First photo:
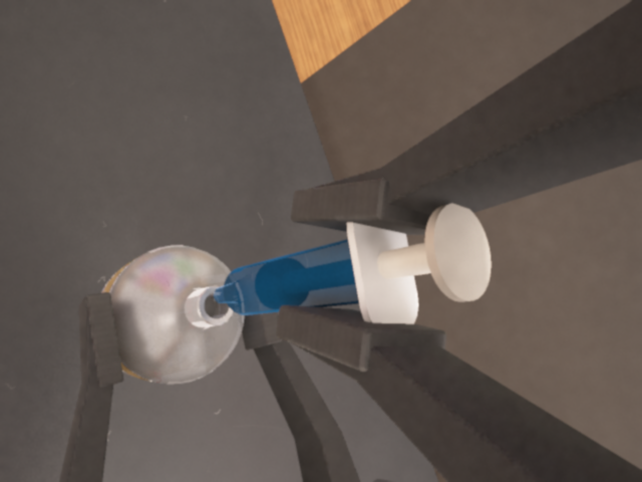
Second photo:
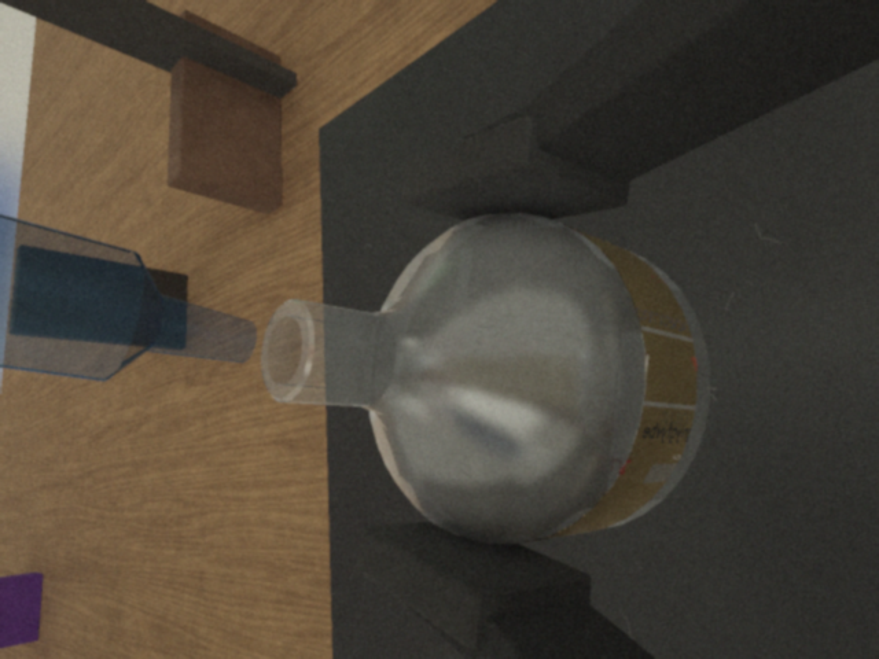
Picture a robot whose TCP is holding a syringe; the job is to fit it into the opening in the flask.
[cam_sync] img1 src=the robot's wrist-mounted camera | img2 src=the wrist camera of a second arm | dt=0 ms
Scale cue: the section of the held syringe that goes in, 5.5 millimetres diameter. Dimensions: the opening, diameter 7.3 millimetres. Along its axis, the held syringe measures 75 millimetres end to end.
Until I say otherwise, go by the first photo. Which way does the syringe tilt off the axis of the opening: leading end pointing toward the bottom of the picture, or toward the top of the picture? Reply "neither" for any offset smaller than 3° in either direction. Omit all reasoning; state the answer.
neither

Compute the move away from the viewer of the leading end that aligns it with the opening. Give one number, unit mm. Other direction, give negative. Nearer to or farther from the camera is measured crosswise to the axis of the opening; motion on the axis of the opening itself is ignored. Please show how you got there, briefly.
The first photo: leading end at x=221, y=295, opening at x=216, y=305
The second photo: leading end at x=246, y=341, opening at x=283, y=349
Let g be the gap along the axis, d the offset away from the first photo's camera, and s the offset downward in the first photo
s ≈ -2.5 mm
In the first photo it looks 1.6 mm out along the axis: 0.38 g + 0.92 d + 0.02 s = 1.6
In the second photo it looks 3.9 mm out along the axis: 0.88 g + 0.02 d - 0.47 s = 3.9
Solving: g = 3.1 mm, d = 0.5 mm
So: -0.5

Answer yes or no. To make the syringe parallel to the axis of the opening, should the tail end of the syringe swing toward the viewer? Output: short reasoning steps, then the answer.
Leading end at x=221, y=295
50 mm back along its center line: x=347, y=272
If it were straight, that would be at x=330, y=269
The difference has a component of 16.8 px away from the viewer
At about 4.25 px/mm, that's 16.8 / 4.25 = 4.0 mm
Its tail end leans asin(4.0 / 50) = 5° that way, so its leading end points toward the viewer
So: Yes
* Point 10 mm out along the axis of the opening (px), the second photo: x=186, y=338
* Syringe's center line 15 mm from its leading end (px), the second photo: x=87, y=309
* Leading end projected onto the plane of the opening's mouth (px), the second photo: x=273, y=345
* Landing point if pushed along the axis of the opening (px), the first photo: x=216, y=296
